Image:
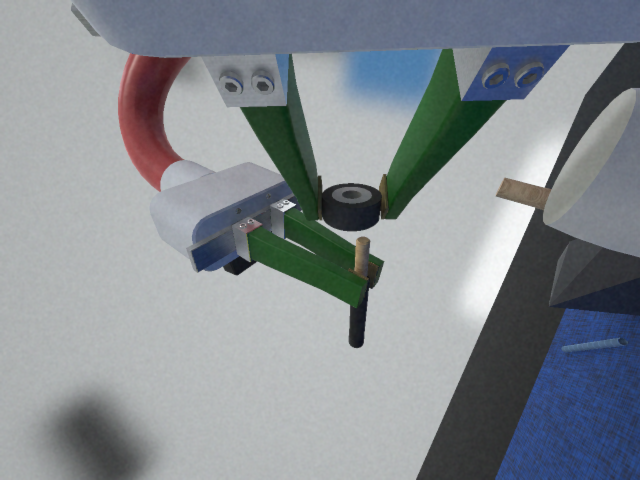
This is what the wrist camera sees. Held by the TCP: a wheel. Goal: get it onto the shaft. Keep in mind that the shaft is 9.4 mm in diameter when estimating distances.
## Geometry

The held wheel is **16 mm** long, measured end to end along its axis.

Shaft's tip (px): x=363, y=239
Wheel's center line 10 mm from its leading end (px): x=351, y=203
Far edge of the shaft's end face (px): x=363, y=236
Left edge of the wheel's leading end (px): x=323, y=216
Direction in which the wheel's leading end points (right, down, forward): [0.02, 0.81, 0.59]
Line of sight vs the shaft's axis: 56°
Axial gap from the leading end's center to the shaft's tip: 11.7 mm
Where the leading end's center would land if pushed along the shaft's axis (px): x=350, y=232
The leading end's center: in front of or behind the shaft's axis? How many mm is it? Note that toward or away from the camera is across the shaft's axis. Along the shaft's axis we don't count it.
8.6 mm behind
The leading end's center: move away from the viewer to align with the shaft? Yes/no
No
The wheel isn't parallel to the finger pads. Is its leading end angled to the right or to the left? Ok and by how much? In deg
0°
